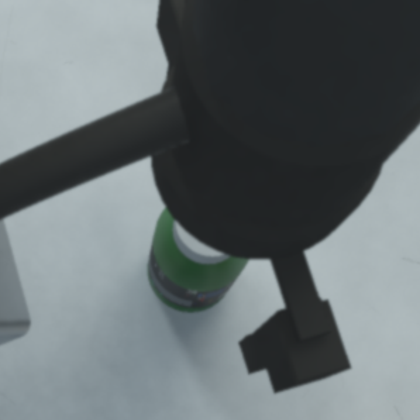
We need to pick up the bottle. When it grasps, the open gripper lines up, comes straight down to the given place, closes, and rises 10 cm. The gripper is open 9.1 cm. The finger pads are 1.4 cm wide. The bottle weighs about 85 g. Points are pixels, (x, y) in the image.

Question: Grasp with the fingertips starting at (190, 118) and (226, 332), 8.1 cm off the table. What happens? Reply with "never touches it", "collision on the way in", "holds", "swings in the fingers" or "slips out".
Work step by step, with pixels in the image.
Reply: Way in: clear.
The fingers overlap it by 2.1 cm from their tips.
Width at the pads: 3.2 cm
Once gripped, the pads press on it about 25° from head-on.
Weight: about 85 g
Center of mass: (198, 251), 0.2 cm horizontally from the middle of where it's gripped
The pads can hold that.
Answer: holds
